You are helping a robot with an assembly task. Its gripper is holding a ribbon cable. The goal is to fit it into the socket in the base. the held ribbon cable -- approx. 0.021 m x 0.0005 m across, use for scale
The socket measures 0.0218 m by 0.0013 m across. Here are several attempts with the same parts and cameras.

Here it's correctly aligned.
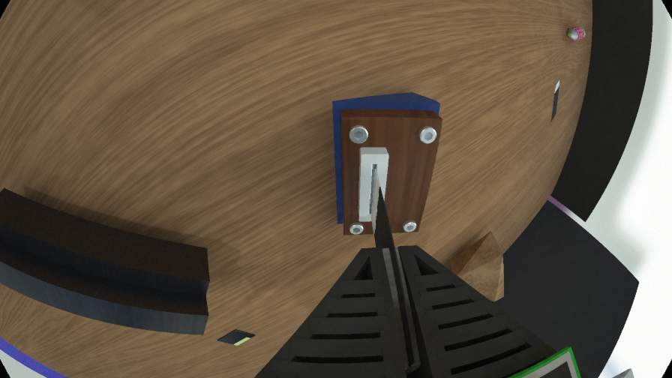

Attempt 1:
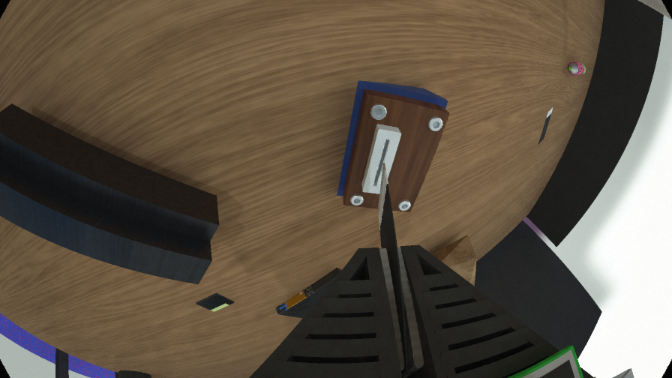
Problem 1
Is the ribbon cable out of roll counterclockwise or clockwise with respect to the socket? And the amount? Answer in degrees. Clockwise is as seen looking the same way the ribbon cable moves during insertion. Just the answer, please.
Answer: counterclockwise, 10°

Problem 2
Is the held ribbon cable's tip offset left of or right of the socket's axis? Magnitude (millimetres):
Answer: left, 2 mm

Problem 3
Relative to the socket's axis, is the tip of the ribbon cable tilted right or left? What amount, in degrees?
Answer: right, 4°

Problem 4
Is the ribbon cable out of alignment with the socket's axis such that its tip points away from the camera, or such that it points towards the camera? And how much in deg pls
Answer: towards, 4°

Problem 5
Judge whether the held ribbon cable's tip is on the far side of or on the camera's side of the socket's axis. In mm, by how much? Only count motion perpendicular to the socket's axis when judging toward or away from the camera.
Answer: camera's side, 1 mm

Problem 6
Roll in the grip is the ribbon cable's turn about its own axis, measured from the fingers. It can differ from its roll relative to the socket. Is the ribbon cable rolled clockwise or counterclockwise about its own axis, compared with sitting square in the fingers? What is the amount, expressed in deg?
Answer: 0°
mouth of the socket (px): (381, 164)

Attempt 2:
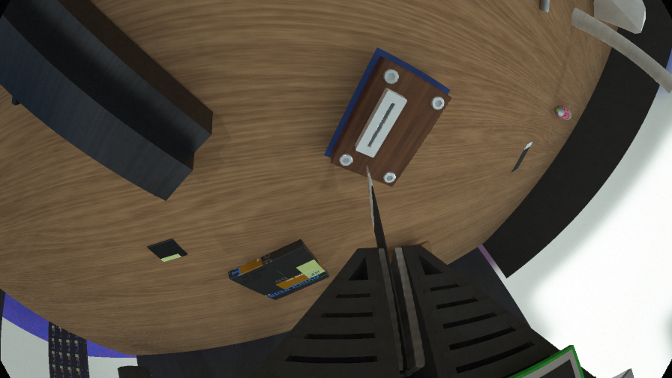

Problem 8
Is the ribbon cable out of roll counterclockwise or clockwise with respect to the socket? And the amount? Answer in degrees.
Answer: counterclockwise, 33°

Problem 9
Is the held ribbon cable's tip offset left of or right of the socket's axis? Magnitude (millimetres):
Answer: left, 10 mm

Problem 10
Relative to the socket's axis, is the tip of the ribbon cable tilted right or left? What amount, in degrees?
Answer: left, 2°

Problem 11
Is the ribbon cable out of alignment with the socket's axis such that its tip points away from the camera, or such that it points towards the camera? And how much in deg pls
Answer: towards, 3°

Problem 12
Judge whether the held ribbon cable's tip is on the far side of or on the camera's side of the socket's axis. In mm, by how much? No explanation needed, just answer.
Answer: far side, 10 mm

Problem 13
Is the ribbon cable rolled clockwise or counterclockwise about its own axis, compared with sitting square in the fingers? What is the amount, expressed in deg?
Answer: counterclockwise, 7°
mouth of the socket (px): (380, 125)

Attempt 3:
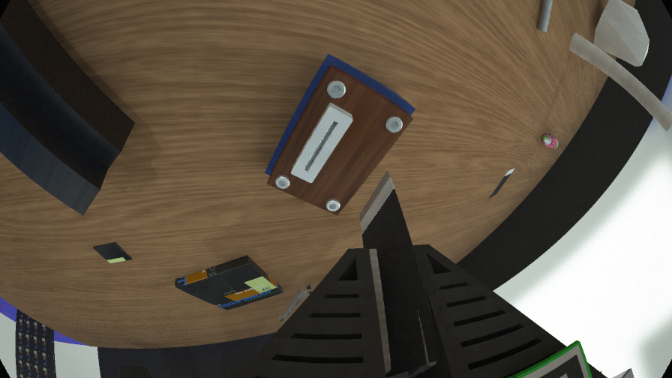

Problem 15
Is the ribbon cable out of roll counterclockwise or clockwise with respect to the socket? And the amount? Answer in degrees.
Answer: counterclockwise, 8°

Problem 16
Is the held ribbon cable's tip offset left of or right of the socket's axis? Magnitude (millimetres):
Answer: right, 17 mm

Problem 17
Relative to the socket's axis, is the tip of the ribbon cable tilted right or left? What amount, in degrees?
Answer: left, 1°

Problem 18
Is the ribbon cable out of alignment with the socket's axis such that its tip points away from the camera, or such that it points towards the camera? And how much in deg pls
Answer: 0°

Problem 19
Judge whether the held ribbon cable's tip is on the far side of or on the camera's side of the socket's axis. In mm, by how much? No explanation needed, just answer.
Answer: far side, 15 mm

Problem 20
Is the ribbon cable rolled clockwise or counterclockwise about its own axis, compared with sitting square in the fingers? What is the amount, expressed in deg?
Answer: clockwise, 24°
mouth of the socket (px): (319, 147)
